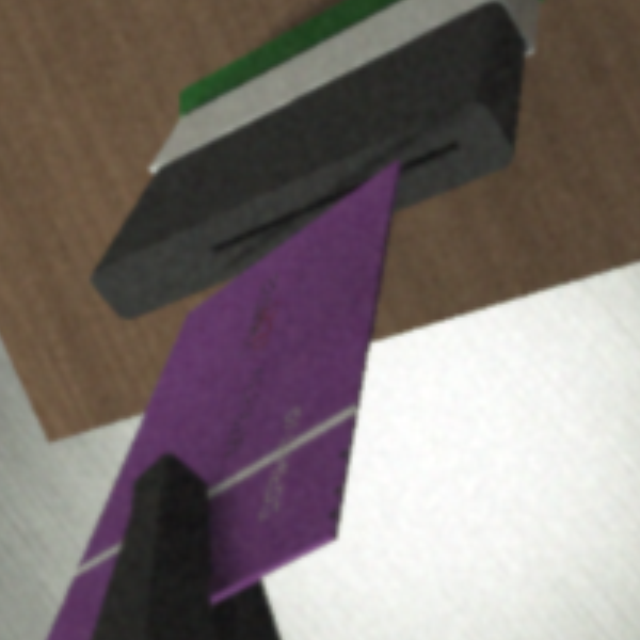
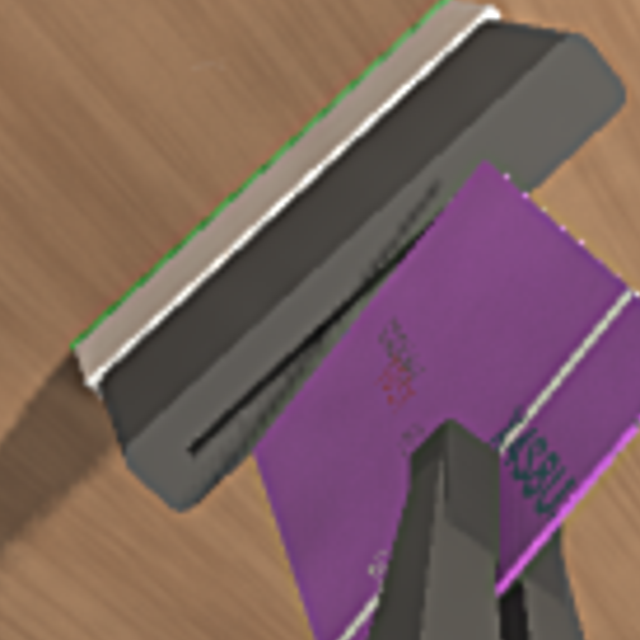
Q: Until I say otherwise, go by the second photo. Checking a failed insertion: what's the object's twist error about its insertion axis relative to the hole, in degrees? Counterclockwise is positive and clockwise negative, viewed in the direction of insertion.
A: 11°
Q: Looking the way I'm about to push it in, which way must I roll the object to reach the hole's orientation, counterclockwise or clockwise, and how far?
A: Clockwise, 11°.
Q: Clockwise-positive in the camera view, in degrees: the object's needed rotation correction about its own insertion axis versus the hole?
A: 11°
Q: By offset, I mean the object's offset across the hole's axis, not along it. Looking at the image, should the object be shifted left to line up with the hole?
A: Yes
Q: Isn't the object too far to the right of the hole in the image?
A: Yes
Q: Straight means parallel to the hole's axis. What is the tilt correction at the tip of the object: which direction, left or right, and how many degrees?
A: Left, 3°
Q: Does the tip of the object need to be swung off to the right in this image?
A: No.
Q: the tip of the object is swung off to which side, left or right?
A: right
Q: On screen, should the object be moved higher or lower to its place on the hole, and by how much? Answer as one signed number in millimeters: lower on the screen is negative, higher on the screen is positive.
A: -5 mm
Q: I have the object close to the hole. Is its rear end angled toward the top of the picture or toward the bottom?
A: Bottom
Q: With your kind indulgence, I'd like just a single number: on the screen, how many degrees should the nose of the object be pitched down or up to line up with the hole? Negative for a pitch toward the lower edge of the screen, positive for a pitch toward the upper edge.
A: -5°
